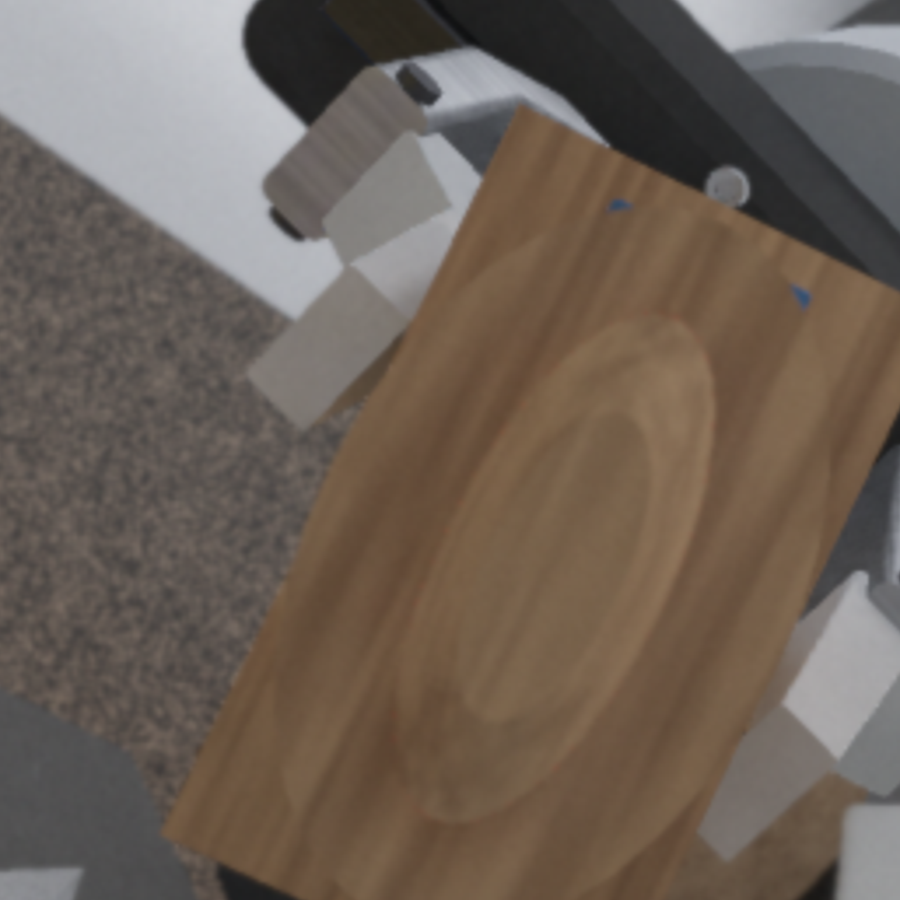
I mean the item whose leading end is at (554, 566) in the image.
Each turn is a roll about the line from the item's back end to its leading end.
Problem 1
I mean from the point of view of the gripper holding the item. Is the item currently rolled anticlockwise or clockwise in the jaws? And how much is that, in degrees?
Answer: clockwise, 20°
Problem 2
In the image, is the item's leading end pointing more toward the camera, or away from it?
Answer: toward
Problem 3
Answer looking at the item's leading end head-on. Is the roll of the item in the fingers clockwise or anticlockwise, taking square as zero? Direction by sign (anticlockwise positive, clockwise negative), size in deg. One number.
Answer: 20
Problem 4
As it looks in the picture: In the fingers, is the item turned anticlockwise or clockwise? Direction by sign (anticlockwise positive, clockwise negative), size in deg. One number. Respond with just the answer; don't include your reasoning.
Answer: 20
